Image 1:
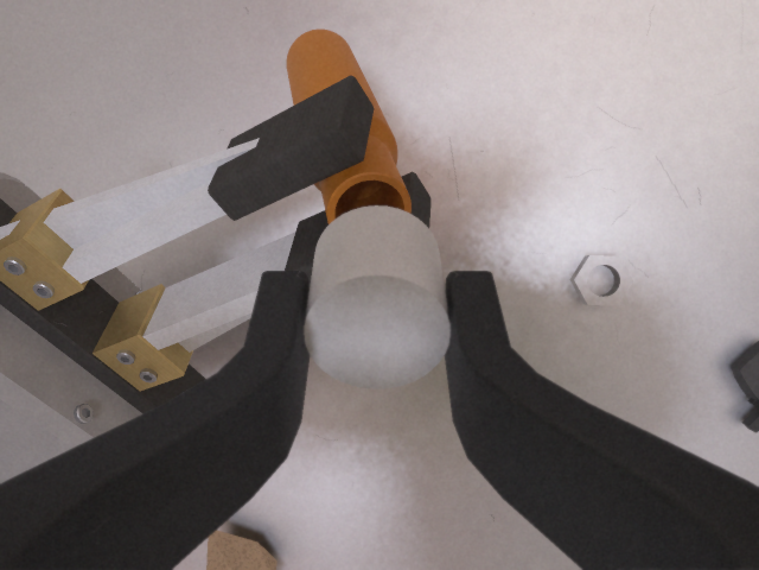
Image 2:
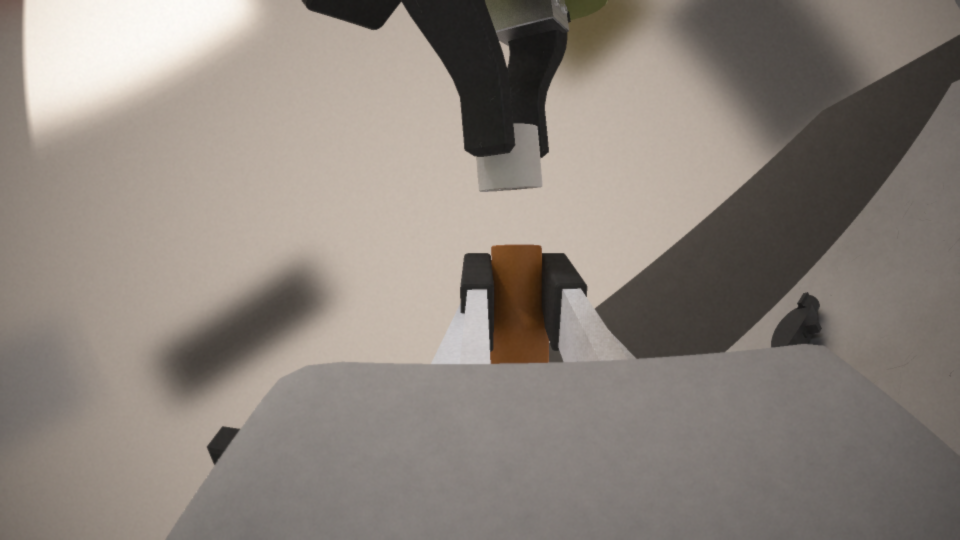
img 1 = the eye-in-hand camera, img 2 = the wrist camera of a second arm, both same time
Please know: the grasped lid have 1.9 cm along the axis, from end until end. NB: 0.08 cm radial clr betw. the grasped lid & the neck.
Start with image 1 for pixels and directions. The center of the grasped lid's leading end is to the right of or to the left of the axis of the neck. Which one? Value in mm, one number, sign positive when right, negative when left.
-1
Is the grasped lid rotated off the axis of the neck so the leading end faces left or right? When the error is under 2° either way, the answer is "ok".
Right
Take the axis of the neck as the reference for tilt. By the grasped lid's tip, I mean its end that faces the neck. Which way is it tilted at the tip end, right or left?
right
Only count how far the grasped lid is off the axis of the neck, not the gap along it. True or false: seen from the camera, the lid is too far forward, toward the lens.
True
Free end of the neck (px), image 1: (369, 212)
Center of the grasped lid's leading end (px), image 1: (377, 260)
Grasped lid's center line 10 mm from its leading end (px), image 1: (377, 296)
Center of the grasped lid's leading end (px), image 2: (510, 189)
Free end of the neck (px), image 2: (516, 245)
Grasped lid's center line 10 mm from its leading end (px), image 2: (508, 158)
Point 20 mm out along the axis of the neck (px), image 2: (515, 183)
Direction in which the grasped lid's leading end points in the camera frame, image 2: [0.08, 0.99, 0.15]
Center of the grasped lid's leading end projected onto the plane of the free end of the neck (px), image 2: (511, 245)
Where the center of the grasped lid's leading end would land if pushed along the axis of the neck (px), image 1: (361, 208)
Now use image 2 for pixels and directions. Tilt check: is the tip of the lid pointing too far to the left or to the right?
right
